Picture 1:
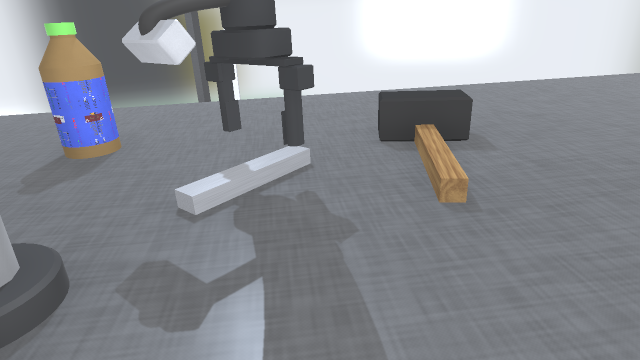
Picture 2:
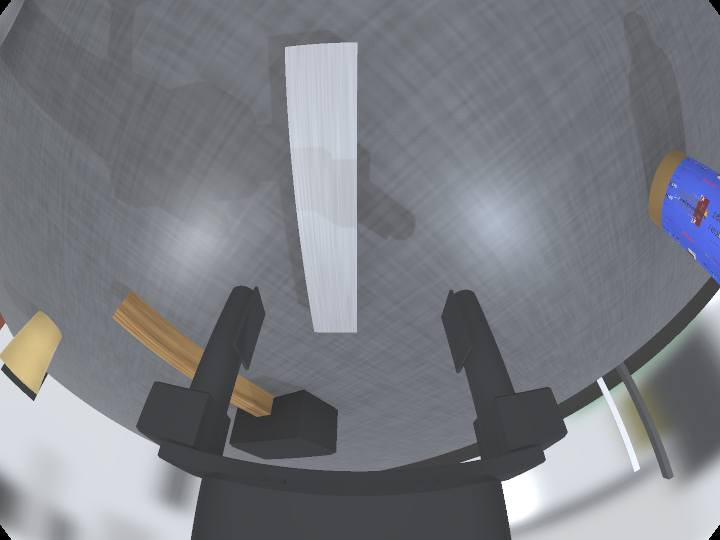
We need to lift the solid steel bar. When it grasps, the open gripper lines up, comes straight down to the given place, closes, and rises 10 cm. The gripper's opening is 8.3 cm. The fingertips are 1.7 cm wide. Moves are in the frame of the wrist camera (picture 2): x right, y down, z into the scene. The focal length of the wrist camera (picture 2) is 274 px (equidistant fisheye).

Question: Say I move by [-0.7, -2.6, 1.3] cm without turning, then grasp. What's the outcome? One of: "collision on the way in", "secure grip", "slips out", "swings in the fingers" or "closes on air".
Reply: secure grip
